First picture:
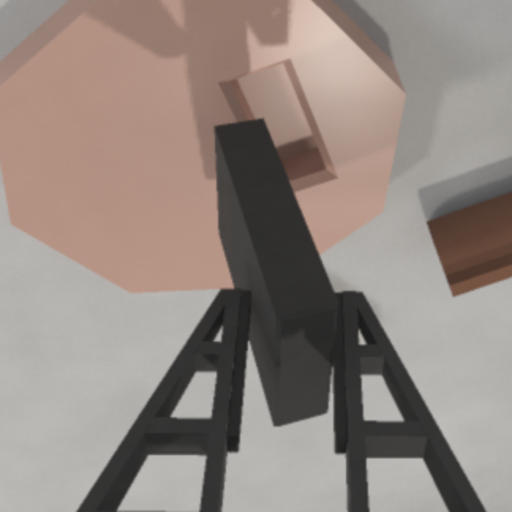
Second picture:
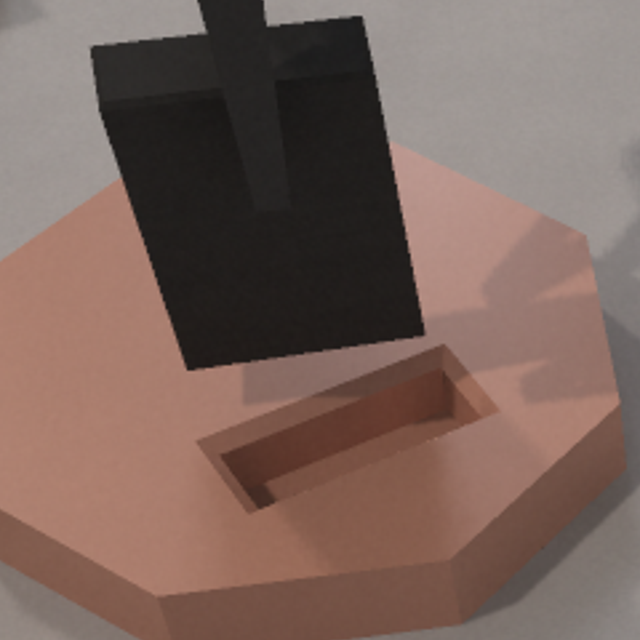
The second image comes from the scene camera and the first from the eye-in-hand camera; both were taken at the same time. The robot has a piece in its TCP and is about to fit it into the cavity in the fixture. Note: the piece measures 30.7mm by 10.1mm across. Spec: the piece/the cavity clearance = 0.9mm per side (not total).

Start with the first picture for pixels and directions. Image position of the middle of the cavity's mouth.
(281, 133)

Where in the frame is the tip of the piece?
(239, 175)

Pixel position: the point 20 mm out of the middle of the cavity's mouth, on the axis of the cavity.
(291, 195)

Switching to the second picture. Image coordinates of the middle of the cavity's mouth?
(350, 425)

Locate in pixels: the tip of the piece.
(303, 327)

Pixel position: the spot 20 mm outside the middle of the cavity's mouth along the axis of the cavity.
(324, 312)

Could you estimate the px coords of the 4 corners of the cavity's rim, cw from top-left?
(215, 444), (438, 356), (480, 407), (255, 499)

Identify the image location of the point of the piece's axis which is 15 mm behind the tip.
(283, 252)

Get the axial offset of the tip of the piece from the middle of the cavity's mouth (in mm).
9.4

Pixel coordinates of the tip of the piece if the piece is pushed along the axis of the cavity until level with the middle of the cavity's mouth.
(315, 379)

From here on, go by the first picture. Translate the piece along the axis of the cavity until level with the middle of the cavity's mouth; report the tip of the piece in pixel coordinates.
(236, 147)

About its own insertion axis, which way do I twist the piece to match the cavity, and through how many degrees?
Counterclockwise, through 19 degrees.

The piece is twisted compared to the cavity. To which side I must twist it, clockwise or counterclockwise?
Counterclockwise

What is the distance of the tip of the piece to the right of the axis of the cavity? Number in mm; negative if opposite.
-10.2

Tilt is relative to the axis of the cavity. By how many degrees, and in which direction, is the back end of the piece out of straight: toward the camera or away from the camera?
2°, away from the camera

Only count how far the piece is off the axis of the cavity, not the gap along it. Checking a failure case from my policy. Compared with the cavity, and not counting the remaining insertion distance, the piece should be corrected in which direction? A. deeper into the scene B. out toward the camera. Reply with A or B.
B

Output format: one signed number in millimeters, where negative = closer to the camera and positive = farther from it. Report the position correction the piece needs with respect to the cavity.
-2.4

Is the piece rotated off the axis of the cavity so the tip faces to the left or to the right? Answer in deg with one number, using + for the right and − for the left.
-9

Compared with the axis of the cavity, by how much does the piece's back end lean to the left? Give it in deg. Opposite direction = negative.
-9

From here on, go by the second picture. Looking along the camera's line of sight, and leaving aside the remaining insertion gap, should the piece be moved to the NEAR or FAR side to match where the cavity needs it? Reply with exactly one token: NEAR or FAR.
NEAR

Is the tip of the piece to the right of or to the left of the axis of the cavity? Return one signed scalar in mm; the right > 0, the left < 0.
-3.1
